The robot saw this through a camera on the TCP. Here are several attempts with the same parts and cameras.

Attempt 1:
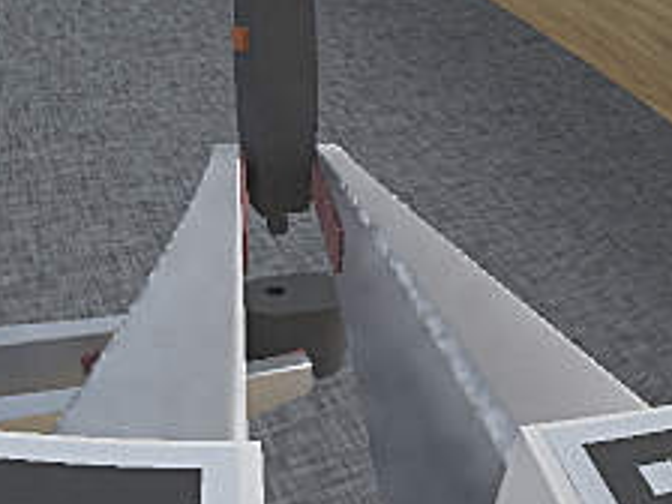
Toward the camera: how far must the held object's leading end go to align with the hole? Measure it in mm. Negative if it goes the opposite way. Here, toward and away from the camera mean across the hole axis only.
0.1
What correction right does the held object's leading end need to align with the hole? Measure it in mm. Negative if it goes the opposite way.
-0.2
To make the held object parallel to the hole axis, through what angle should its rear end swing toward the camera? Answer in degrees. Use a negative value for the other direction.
-1
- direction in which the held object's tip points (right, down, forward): [0.04, 0.94, 0.34]

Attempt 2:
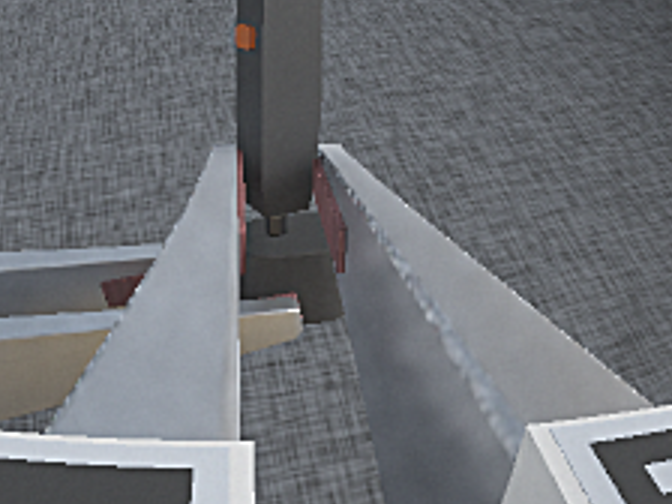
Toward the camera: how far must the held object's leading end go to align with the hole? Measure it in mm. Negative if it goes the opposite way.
-3.5
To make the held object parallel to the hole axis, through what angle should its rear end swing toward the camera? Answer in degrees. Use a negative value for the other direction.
8
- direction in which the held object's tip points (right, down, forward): [0.01, 0.94, 0.33]

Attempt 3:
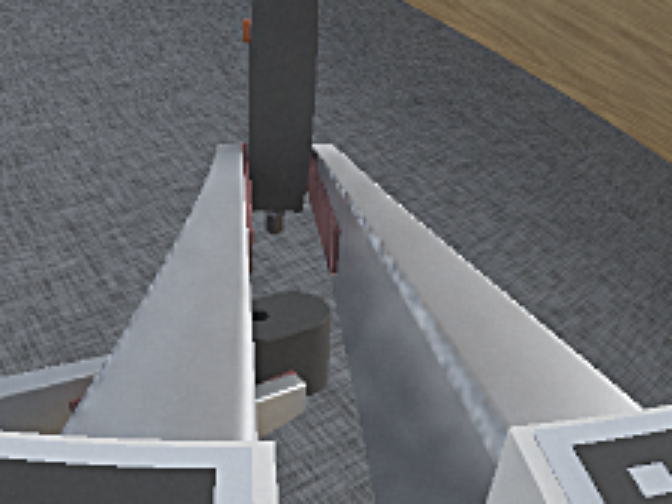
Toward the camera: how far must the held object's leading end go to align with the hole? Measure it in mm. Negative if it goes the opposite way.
0.5
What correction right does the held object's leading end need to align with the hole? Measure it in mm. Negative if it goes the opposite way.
-2.8
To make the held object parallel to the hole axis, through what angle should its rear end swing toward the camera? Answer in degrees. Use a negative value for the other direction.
4
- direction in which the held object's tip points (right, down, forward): [-0.02, 0.96, 0.27]

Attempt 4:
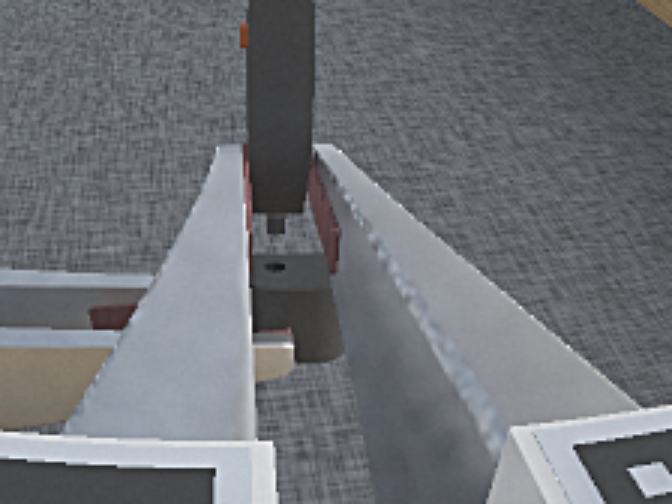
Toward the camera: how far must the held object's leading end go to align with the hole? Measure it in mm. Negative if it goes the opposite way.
0.0
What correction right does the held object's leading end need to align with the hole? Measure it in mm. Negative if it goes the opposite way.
0.0
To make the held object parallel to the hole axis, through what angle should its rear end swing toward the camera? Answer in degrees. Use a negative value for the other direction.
0
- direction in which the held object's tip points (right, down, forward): [0.01, 0.94, 0.33]

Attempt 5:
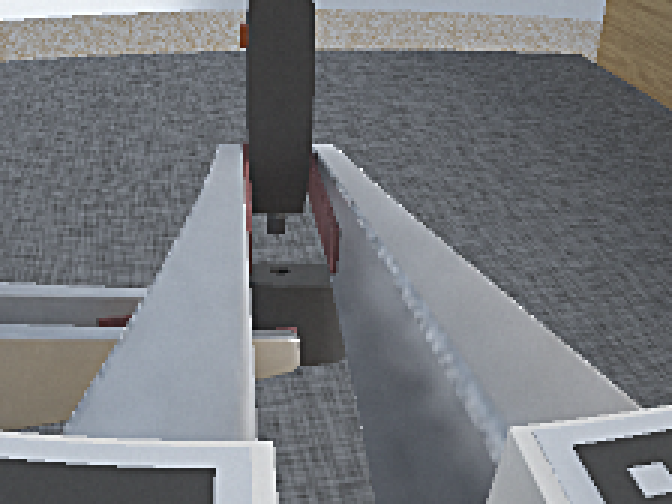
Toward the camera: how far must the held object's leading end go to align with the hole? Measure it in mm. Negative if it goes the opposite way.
-6.0
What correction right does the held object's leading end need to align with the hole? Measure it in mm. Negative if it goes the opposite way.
0.8
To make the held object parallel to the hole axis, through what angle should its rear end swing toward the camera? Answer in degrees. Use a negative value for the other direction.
-9
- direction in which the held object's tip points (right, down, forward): [0.01, 0.94, 0.33]

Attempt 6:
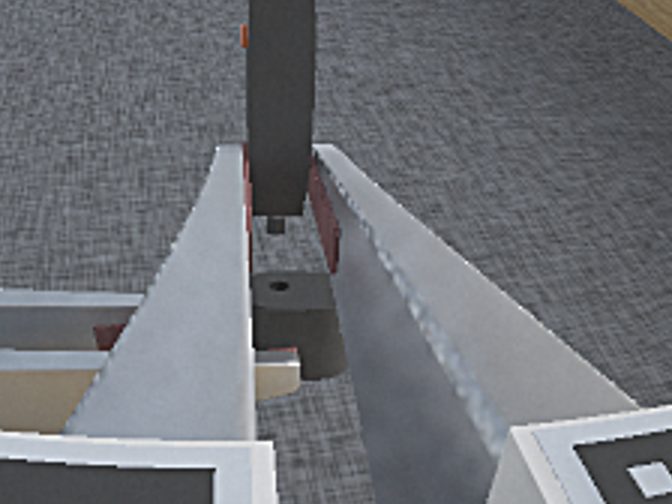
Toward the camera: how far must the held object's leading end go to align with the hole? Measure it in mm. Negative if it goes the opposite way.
-0.5
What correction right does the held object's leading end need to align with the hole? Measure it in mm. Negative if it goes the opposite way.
1.0
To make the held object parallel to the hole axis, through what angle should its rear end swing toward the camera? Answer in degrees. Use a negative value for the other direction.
-1
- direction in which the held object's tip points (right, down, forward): [0.00, 0.94, 0.34]

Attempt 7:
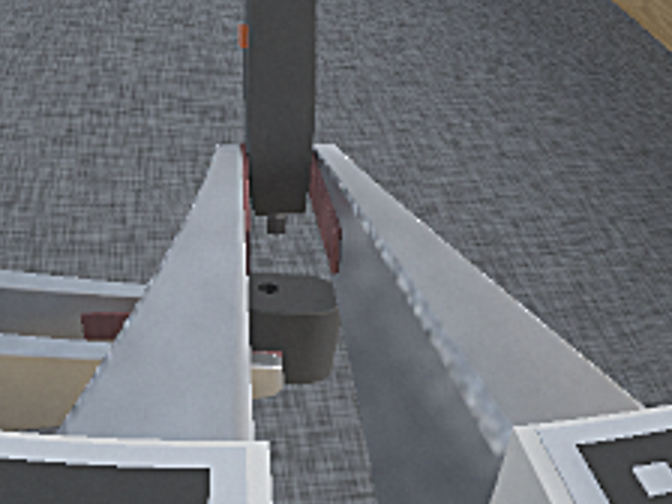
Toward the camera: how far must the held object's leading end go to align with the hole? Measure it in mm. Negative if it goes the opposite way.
0.0
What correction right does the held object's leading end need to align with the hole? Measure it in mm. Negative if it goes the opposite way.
-0.2
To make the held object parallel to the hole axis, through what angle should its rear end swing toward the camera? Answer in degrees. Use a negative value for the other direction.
1
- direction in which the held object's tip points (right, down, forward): [0.01, 0.94, 0.33]
